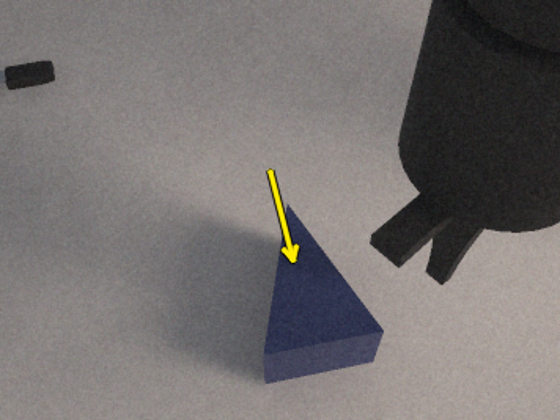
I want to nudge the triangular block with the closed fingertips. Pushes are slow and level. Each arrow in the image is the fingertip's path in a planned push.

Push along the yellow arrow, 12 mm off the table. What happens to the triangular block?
It slides along with almost no turn.
